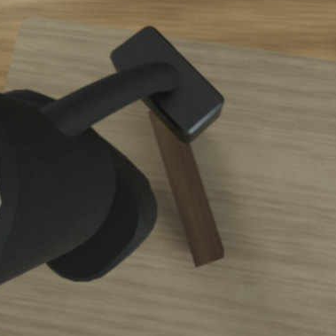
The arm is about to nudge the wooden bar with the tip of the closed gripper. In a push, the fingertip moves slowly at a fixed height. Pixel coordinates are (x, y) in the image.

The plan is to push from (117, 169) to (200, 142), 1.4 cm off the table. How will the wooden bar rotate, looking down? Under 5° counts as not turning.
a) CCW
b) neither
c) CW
c
